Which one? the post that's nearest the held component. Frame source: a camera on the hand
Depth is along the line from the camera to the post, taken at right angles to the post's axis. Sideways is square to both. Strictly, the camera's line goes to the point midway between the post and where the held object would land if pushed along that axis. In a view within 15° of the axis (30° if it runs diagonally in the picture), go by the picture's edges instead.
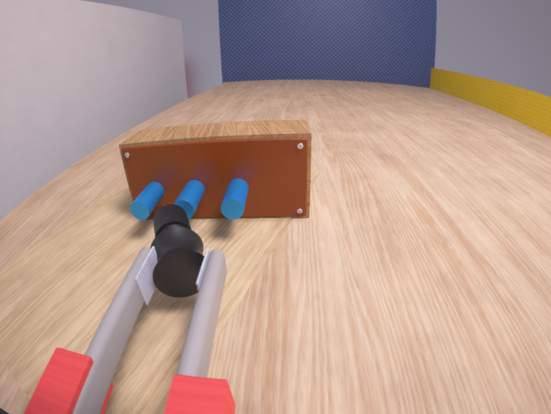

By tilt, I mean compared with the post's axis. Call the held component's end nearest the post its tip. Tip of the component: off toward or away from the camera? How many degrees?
Away, 15.2°
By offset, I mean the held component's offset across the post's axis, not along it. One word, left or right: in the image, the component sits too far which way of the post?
left
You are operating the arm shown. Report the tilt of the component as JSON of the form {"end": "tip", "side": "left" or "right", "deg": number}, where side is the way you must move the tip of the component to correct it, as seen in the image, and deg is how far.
{"end": "tip", "side": "right", "deg": 19.6}
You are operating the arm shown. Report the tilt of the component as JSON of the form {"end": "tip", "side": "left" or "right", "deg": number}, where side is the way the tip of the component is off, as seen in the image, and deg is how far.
{"end": "tip", "side": "left", "deg": 19.6}
